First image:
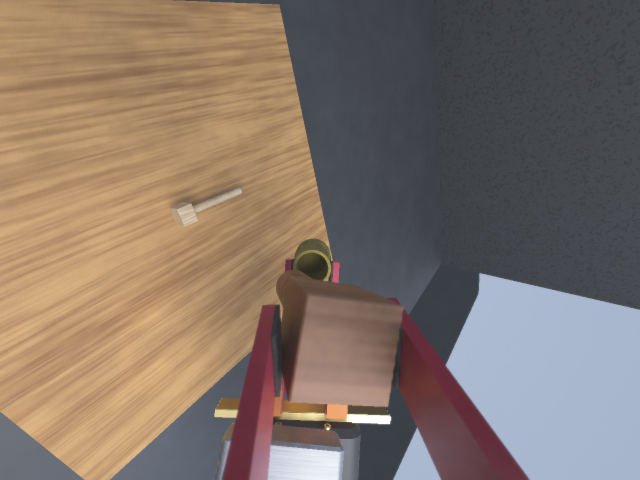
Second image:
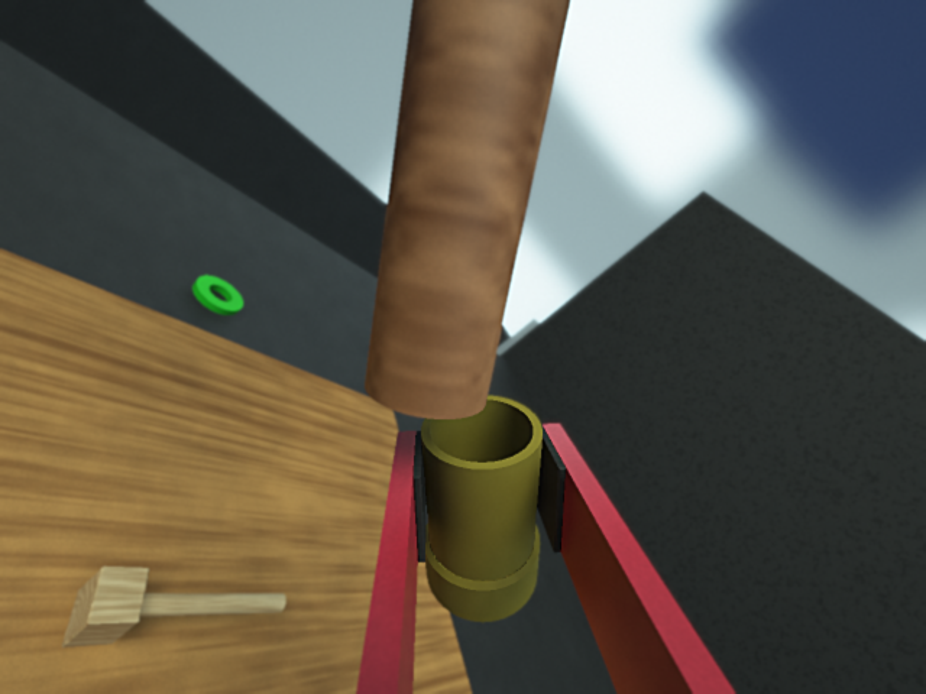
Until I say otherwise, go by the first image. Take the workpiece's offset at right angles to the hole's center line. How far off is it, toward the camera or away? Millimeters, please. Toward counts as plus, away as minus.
-10.4 mm
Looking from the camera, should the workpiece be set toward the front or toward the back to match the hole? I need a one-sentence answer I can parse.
It should be set toward the front.
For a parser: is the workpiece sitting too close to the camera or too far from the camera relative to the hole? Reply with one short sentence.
It is too far from the camera.
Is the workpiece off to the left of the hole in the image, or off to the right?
It's off to the left.
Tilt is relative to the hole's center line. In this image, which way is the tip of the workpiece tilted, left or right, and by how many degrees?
Left, 11 degrees
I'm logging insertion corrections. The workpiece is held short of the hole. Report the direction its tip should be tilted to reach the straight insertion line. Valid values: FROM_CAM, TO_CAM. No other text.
TO_CAM
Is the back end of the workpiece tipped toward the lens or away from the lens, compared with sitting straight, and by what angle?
Toward the lens, 10°
